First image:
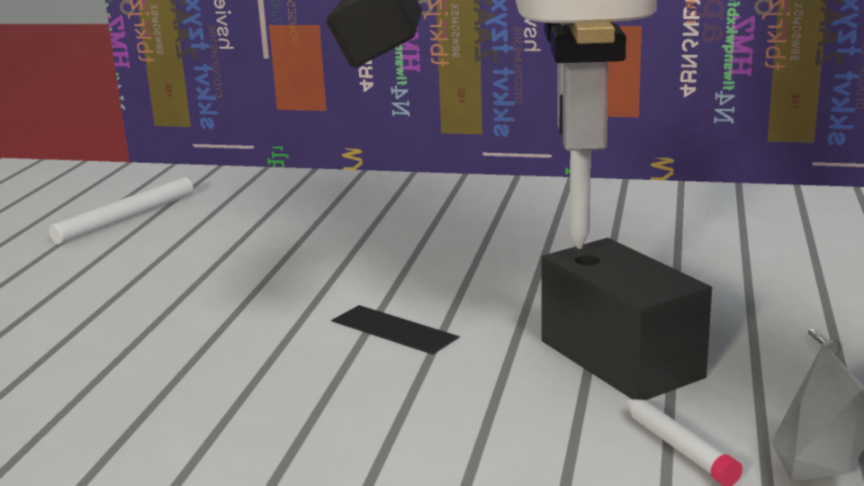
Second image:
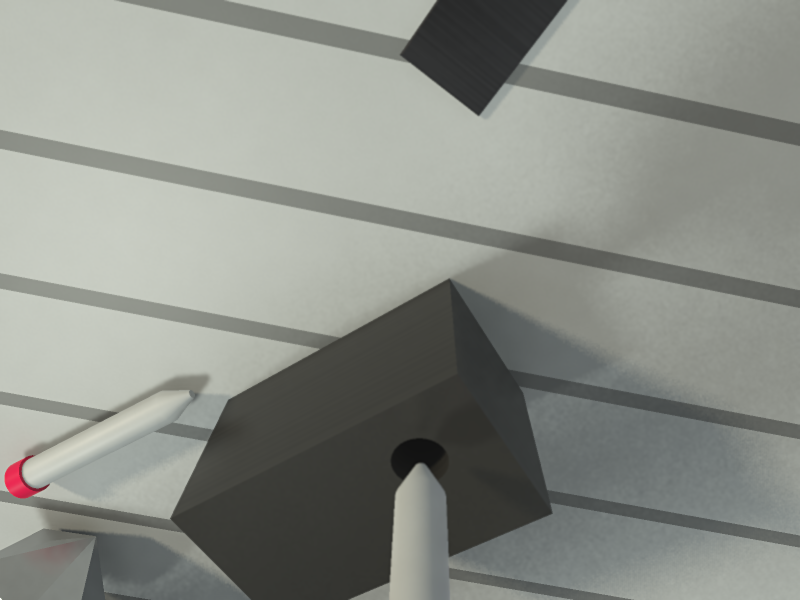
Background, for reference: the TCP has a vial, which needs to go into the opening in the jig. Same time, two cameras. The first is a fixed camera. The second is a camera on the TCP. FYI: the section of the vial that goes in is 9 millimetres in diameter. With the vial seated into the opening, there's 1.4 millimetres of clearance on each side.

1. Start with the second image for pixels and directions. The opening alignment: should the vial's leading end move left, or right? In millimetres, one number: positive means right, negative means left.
-0.2
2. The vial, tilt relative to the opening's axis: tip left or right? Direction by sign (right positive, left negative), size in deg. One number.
0
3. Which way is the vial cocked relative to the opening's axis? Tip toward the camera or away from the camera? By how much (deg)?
0 deg
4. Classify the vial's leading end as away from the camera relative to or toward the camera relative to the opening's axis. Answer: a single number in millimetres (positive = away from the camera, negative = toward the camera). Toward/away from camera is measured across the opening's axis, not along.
-3.7
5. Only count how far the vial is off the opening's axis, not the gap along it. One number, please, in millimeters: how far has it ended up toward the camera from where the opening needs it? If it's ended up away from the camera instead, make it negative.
+3.7 mm
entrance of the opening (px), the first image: (587, 260)
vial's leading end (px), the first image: (579, 247)
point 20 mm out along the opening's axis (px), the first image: (587, 219)
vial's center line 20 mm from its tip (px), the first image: (580, 207)
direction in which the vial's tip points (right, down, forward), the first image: [0.04, 0.93, 0.37]
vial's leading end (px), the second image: (420, 467)
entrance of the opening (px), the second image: (419, 461)
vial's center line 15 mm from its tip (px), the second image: (420, 527)
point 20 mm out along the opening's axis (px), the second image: (418, 538)
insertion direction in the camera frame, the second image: [0.04, -0.43, 0.90]
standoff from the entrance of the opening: 6.2 mm
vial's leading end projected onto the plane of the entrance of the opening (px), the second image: (421, 447)
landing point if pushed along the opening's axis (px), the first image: (579, 260)
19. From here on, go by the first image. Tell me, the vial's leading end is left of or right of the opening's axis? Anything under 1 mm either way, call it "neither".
left
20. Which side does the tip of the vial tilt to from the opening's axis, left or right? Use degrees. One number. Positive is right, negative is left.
0
